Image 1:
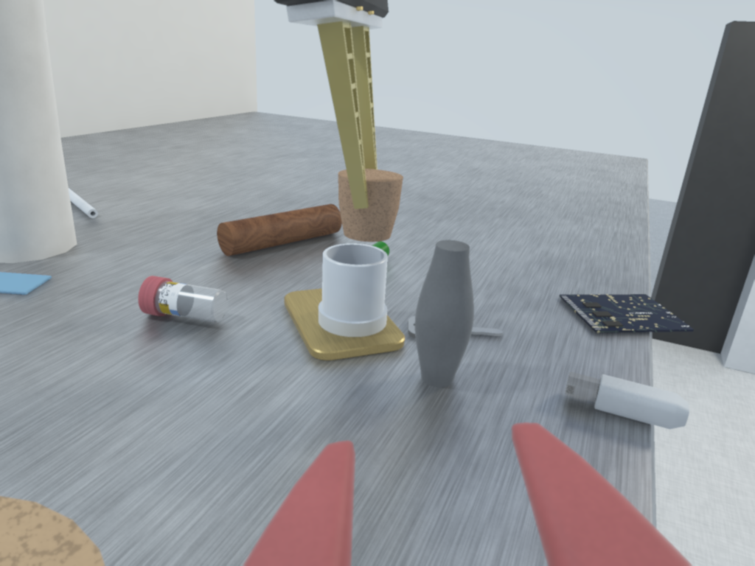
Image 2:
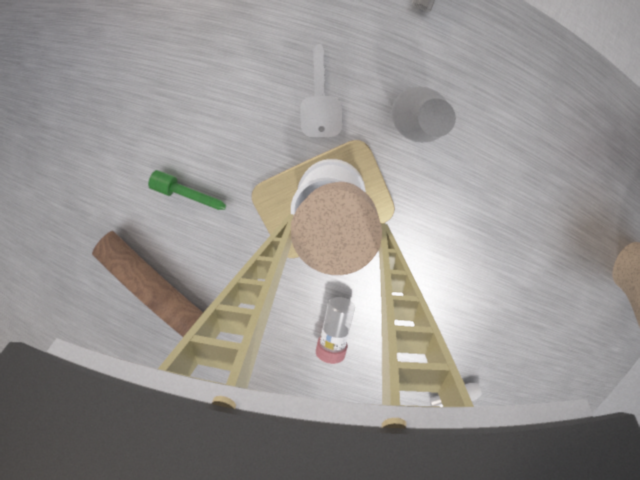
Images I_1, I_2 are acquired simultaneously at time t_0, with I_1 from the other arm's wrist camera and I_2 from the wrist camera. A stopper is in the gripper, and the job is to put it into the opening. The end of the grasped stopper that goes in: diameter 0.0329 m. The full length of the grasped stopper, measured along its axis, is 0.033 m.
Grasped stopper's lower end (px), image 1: (367, 234)
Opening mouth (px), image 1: (355, 254)
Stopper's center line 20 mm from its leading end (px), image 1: (369, 199)
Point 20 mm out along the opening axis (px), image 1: (356, 221)
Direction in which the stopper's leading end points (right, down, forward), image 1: [-0.06, 0.93, 0.37]
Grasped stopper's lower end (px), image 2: (342, 208)
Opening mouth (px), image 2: (326, 212)
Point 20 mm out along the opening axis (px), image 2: (323, 225)
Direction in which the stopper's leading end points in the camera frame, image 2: [0.13, -0.37, 0.92]
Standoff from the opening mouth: 15.1 mm
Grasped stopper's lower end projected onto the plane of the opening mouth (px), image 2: (343, 200)
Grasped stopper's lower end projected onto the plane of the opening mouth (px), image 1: (365, 260)
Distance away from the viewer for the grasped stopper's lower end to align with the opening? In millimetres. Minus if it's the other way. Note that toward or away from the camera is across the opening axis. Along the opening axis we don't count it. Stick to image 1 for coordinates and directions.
9.0
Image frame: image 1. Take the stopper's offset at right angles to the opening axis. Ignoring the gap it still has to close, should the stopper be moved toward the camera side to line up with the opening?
No
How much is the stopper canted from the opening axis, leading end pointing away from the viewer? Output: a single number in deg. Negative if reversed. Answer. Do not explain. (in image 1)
-2
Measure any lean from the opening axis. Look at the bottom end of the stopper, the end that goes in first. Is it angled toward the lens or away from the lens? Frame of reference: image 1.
toward
